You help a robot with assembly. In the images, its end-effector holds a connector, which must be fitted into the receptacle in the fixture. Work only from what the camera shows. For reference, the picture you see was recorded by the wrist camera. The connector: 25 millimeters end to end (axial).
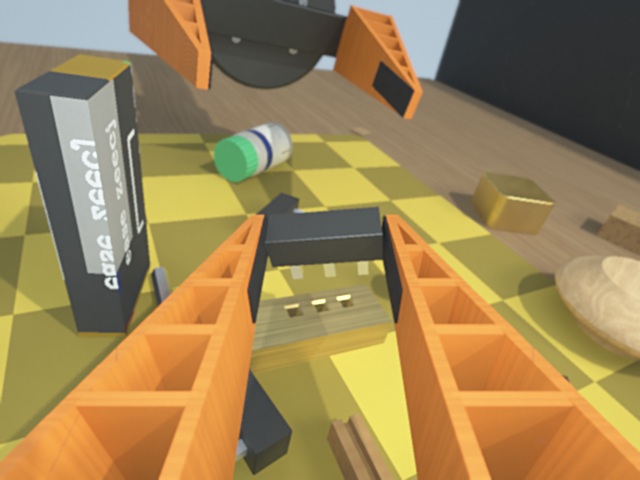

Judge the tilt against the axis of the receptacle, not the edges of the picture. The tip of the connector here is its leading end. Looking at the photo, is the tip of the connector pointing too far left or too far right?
It's pointing too far right.
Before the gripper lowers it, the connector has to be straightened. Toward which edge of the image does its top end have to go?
Right
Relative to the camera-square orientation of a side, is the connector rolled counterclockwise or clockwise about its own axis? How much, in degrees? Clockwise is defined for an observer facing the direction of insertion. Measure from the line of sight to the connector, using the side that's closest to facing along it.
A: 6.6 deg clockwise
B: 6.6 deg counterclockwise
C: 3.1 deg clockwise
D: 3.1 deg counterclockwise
A
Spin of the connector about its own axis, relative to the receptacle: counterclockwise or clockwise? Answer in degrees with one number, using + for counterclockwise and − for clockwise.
-23.1
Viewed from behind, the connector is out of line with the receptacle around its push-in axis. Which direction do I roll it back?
Counterclockwise
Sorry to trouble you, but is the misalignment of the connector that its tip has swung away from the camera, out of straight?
Yes
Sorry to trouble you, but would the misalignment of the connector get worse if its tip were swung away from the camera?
Yes
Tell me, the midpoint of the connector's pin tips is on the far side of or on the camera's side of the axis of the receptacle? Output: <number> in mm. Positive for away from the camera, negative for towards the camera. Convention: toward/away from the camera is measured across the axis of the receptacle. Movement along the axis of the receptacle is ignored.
-6.6
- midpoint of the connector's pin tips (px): (330, 272)
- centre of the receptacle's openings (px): (321, 306)
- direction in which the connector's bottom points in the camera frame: [0.11, 0.68, 0.73]
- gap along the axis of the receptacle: 23.3 mm
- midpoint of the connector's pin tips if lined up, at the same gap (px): (331, 262)
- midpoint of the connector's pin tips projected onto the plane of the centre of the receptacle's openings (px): (319, 317)
